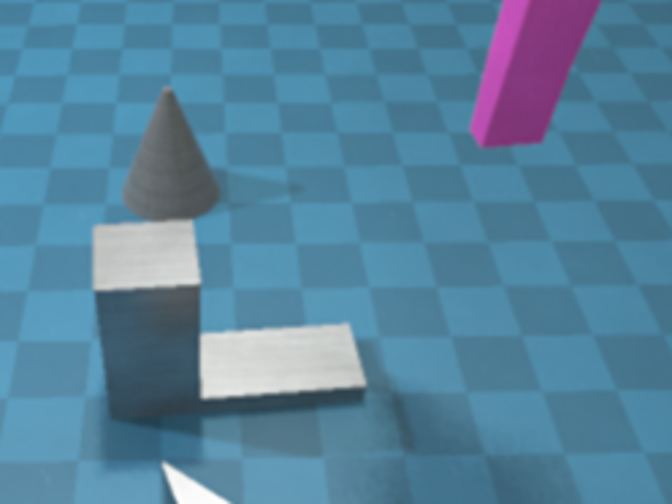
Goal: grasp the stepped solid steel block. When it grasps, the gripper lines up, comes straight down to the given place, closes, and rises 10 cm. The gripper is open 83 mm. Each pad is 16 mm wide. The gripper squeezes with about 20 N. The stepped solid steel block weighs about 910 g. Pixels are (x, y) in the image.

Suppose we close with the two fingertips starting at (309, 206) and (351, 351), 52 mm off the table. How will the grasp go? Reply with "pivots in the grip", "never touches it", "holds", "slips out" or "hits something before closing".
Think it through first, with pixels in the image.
Way in: clear.
Between the pads: nothing. They close 42 mm short of it.
Answer: never touches it
